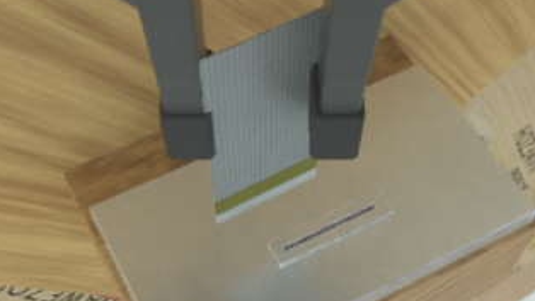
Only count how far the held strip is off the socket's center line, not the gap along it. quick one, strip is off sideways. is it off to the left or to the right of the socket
to the left

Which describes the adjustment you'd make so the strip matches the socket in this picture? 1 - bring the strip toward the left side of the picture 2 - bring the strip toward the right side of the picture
2

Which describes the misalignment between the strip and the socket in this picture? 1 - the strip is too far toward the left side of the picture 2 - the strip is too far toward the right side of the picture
1

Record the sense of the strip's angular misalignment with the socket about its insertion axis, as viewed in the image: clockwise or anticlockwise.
anticlockwise

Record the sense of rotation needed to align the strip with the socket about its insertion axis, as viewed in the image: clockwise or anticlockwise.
clockwise

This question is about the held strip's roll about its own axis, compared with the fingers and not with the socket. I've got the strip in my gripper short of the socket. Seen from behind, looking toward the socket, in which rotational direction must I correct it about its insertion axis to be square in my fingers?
Clockwise

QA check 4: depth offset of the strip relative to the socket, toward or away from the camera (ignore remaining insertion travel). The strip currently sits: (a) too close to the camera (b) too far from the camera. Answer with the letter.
a

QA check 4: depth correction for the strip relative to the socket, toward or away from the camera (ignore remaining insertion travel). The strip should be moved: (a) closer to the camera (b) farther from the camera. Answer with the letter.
b
